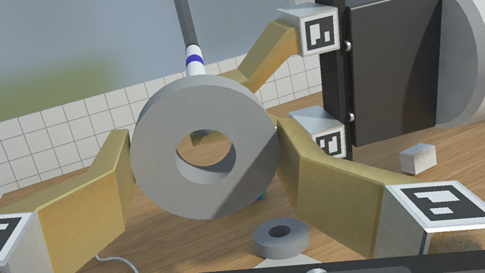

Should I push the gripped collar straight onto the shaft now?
Yes. It's lined up and straight, so push it straight on.
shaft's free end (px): (201,126)
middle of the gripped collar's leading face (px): (203,141)
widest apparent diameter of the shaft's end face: 23 px
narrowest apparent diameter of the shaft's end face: 21 px
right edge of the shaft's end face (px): (213,124)
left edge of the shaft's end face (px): (190,127)
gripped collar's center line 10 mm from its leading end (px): (205,152)
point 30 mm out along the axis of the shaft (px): (205,158)
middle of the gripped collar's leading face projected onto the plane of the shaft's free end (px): (201,126)
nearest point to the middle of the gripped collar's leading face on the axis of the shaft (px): (203,141)
